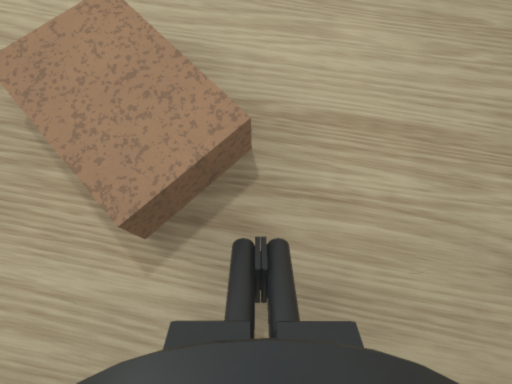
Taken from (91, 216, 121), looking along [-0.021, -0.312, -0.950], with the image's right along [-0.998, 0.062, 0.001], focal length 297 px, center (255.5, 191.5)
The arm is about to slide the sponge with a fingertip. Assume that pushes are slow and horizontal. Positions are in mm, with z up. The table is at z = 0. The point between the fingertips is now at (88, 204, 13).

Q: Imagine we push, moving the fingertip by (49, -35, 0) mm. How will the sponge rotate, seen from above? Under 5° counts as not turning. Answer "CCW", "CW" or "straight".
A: CW

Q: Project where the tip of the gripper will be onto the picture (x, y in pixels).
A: (131, 169)

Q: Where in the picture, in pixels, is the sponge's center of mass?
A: (126, 107)

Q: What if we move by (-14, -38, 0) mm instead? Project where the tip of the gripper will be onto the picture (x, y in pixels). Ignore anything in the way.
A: (288, 155)
